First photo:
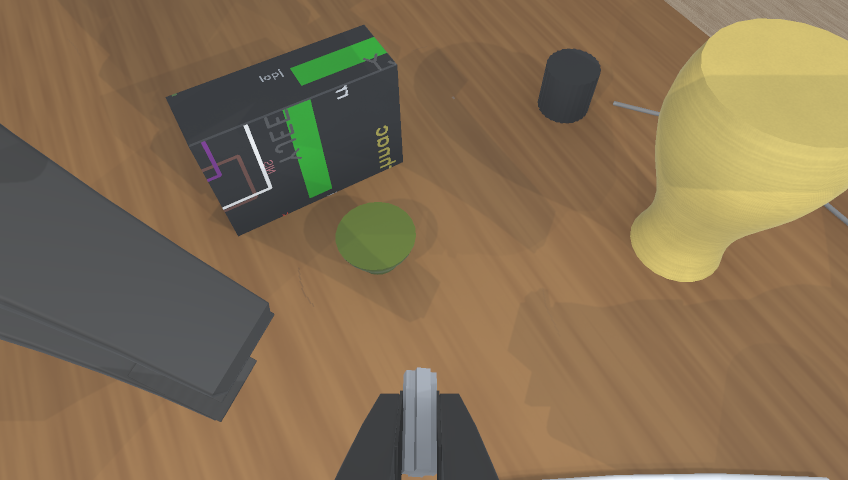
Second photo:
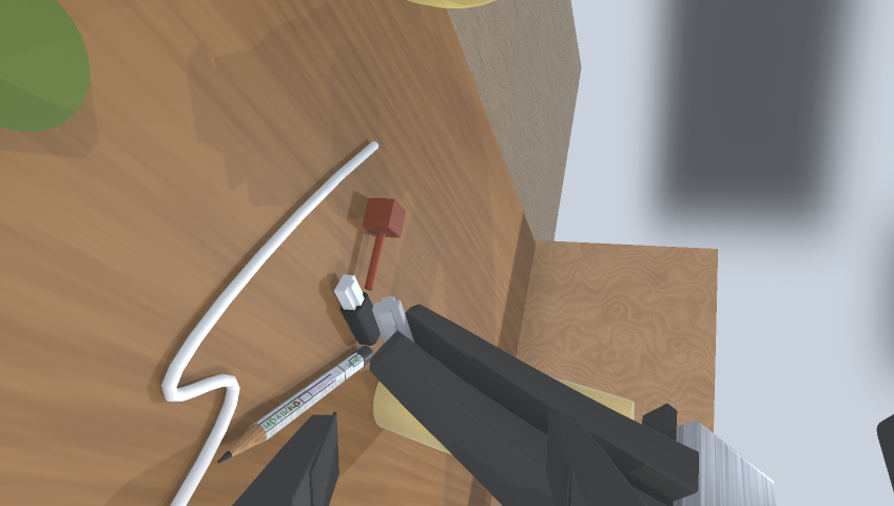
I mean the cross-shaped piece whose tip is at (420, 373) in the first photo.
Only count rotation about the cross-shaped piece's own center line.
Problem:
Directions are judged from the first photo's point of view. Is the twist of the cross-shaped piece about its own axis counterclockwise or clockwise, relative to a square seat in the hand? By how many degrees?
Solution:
clockwise, 15.2°
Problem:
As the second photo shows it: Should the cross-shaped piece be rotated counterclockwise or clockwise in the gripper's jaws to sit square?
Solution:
clockwise
